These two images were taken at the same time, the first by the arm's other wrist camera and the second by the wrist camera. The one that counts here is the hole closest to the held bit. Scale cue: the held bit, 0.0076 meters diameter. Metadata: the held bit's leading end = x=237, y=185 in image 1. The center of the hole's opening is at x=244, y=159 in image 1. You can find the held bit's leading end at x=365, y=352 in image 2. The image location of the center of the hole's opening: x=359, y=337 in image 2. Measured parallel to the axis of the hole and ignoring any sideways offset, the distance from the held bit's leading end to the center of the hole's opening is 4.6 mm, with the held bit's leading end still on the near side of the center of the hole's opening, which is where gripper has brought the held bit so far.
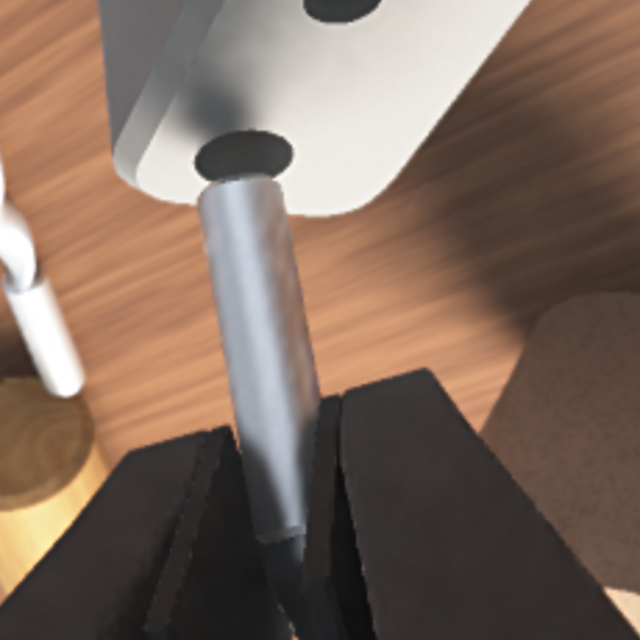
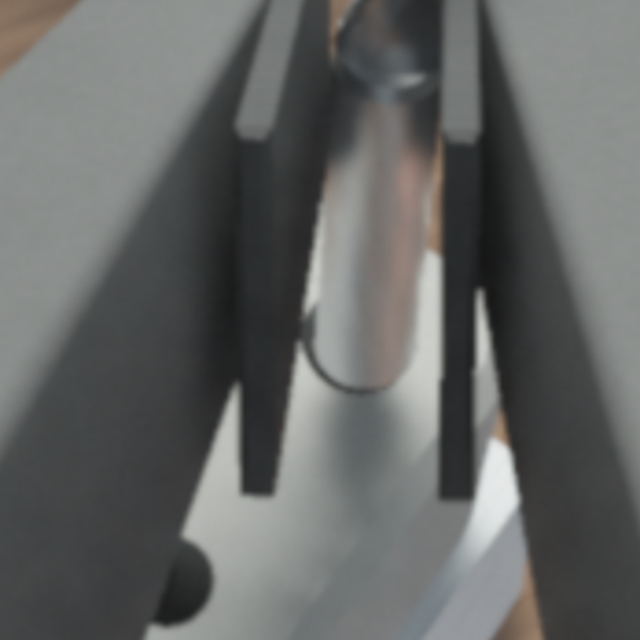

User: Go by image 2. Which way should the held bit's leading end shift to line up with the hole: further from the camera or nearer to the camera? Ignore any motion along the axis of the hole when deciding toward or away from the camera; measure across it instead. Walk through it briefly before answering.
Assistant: Image 2: leading end at x=365, y=352, hole at x=359, y=337
Image 1: leading end at x=237, y=185, hole at x=244, y=159
Let g be the gap along the axis, d the offset away from image 2's camera, and s the offset to the right in image 2
s ≈ 0.5 mm
In image 2 it looks -1.1 mm out along the axis: 0.39 g + 0.92 d = -1.1
In image 1 it looks 2.2 mm out along the axis: 0.84 g + 0.55 d + 0.06 s = 2.2
Solving: g = 4.7 mm, d = -3.2 mm
So: further

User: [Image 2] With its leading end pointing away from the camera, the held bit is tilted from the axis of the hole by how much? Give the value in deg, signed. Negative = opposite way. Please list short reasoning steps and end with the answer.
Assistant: If it were straight, the held bit would be seen about 22° from end-on
It's seen about 37° from end-on
Its back end leans 37 - 22 = 15° further from the camera, so its leading end points nearer to the camera
So: -15
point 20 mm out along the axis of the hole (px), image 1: x=271, y=357
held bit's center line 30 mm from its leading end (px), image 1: x=299, y=527
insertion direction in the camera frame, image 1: [-0.13, -0.88, 0.46]
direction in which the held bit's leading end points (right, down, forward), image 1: [-0.18, -0.96, 0.22]
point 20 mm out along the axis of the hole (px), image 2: x=370, y=221
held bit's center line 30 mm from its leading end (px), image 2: x=388, y=64
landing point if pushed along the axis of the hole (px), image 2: x=362, y=376
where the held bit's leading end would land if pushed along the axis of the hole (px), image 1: x=231, y=142

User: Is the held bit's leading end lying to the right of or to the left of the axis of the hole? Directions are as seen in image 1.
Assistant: left

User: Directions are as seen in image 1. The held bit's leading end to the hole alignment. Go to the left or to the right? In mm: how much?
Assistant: right, 0.9 mm
